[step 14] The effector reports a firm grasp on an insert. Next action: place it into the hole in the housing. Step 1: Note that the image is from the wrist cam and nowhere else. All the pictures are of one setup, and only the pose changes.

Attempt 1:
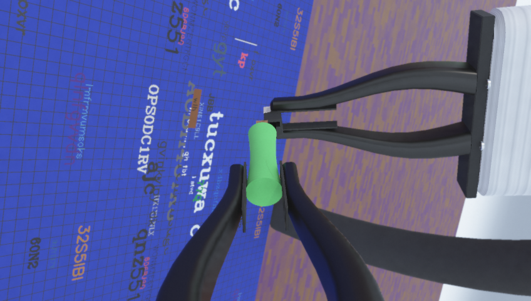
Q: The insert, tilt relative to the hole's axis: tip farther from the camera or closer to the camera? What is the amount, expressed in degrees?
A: 0°
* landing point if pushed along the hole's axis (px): [262, 123]

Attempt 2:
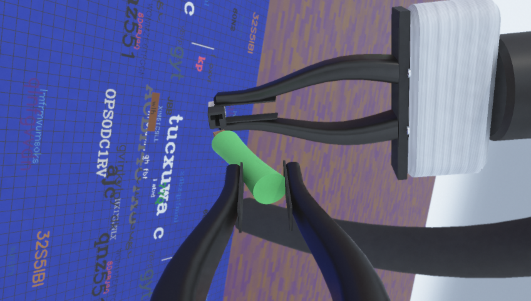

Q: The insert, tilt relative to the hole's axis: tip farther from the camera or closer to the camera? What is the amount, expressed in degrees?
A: farther, 4°
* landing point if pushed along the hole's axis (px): [219, 121]

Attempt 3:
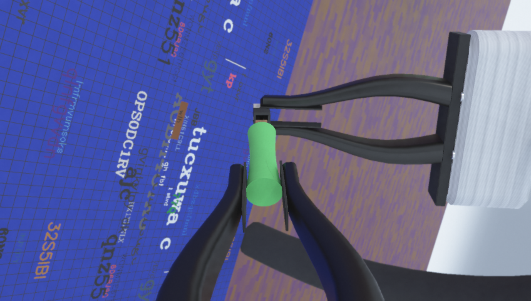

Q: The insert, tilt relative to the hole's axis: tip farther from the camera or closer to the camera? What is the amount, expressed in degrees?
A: closer, 5°
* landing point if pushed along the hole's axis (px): [260, 116]

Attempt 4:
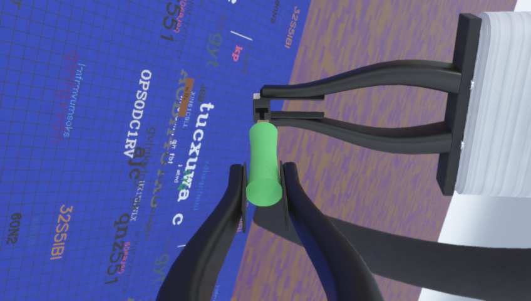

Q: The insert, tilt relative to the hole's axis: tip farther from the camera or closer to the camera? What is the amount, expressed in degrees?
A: 0°
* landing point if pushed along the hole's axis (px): [263, 118]

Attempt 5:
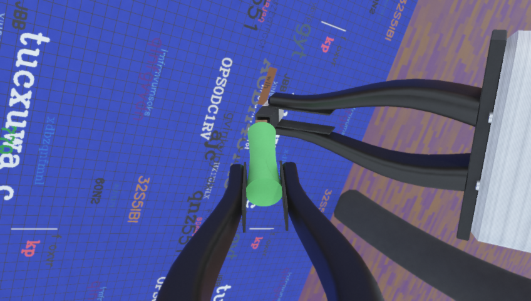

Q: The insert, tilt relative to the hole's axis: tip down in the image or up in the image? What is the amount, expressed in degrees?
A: down, 3°
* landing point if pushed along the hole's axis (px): [263, 122]

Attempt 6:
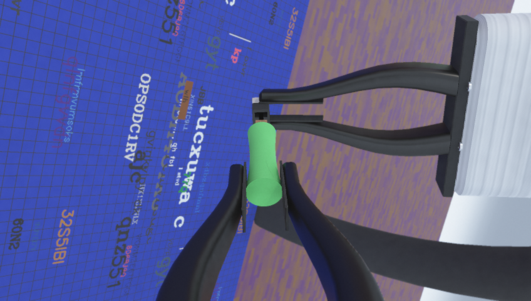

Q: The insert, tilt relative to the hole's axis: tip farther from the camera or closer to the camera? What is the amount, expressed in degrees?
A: 0°
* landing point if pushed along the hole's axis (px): [261, 118]

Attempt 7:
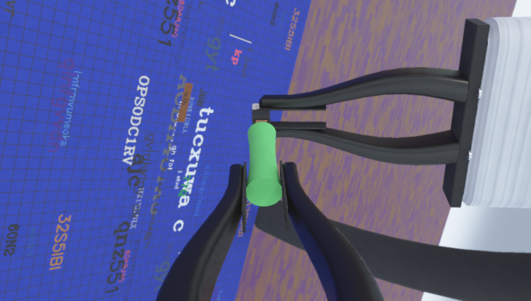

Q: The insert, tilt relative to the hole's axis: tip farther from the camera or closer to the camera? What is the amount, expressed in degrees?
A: 0°
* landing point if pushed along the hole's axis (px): [261, 125]

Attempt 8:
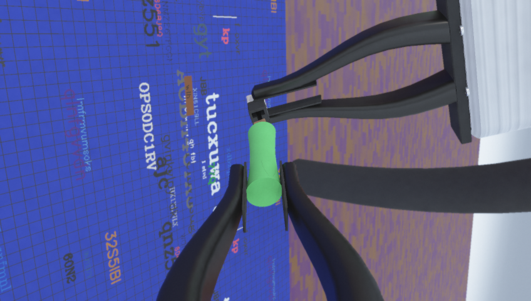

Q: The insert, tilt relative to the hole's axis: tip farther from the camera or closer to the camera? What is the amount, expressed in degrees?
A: farther, 5°
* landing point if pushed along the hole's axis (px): [260, 119]
